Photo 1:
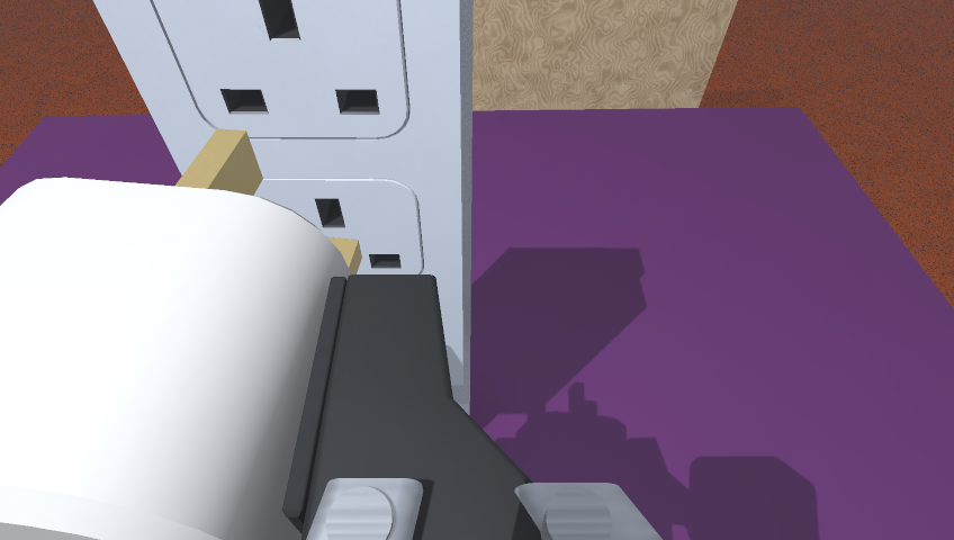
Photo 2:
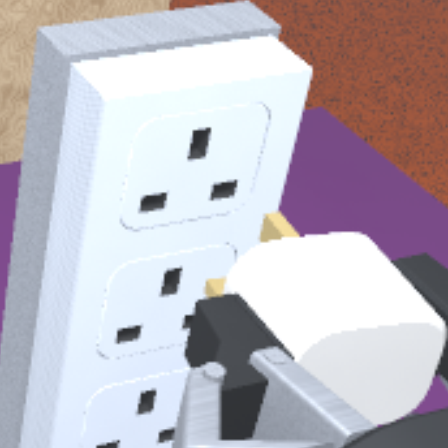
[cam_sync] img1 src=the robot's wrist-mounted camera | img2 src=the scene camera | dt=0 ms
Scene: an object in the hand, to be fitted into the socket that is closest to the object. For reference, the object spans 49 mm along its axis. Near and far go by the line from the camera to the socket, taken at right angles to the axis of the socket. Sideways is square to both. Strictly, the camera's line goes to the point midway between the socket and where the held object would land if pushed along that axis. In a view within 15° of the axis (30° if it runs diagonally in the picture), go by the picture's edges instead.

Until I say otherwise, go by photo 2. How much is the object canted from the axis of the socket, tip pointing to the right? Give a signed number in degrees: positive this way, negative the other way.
4

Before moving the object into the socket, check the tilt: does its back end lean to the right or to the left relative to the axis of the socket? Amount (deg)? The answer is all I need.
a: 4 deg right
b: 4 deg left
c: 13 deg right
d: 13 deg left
b

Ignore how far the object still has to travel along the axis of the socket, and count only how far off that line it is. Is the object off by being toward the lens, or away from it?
Away from the lens, 4.2 mm.

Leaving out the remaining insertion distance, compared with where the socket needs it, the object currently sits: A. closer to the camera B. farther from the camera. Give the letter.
B

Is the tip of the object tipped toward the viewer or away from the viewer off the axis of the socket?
away

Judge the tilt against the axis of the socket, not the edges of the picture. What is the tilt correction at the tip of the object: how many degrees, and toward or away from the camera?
5° toward the camera
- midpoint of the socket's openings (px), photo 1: [289, 56]
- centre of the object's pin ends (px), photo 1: [258, 193]
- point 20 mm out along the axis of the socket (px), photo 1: [260, 119]
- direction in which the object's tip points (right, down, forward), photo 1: [0.12, -0.74, 0.66]
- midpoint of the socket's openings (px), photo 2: [194, 167]
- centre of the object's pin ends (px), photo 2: [262, 248]
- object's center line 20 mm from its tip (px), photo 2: [300, 297]
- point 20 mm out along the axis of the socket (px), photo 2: [234, 208]
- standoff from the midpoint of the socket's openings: 32.4 mm
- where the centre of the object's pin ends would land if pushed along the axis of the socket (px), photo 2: [197, 179]
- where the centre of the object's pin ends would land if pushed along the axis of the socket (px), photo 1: [303, 78]

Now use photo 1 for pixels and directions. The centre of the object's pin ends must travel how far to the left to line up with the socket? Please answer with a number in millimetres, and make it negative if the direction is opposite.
3.6

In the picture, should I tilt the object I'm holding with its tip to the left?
Yes

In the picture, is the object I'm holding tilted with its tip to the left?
No
